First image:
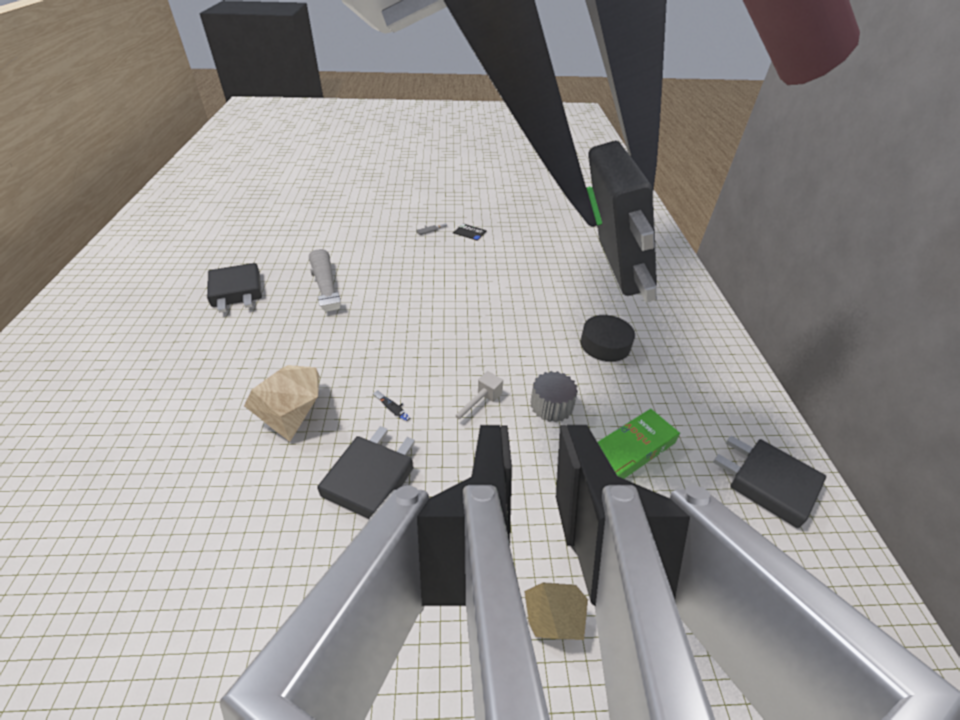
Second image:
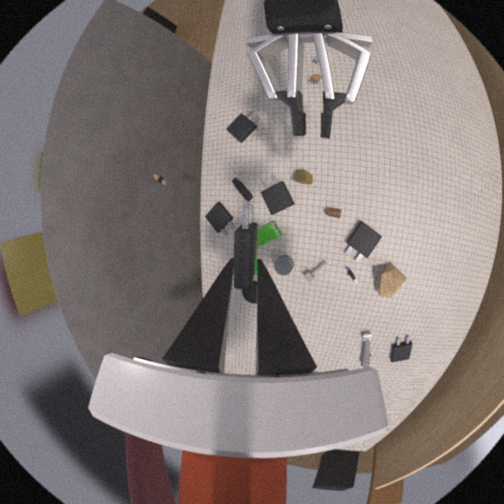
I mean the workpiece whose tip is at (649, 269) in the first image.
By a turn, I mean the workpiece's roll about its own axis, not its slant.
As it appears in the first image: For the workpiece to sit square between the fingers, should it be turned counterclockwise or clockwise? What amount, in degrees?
6° counterclockwise
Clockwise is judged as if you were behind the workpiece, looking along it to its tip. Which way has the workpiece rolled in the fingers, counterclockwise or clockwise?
counterclockwise
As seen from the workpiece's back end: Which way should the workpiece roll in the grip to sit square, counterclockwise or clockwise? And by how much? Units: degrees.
6° clockwise
